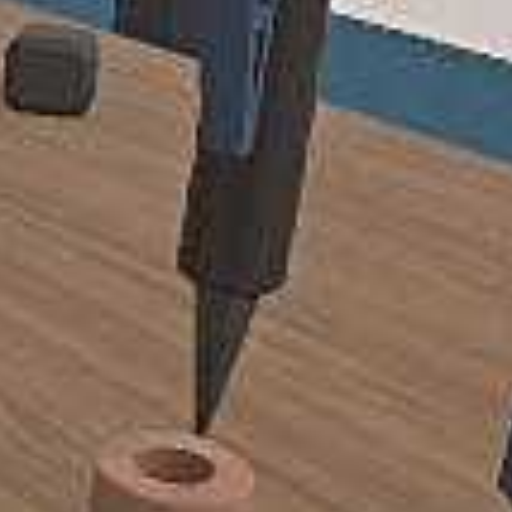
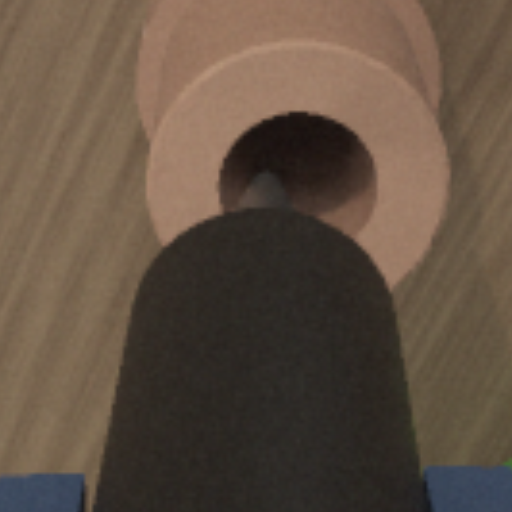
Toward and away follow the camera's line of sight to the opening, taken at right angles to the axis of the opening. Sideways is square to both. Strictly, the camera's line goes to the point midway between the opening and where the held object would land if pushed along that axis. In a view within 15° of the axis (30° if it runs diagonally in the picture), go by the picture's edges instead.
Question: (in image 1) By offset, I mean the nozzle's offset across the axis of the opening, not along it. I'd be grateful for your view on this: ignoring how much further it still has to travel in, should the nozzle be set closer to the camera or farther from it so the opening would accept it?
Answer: closer
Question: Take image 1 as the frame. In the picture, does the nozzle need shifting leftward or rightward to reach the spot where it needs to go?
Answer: It needs shifting leftward.
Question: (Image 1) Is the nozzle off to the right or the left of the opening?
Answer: It's off to the right.
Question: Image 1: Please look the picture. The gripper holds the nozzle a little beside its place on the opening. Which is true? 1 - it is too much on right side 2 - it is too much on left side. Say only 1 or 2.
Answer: 1
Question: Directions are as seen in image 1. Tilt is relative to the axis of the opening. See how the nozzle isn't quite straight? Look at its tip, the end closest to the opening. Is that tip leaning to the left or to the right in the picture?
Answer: Left
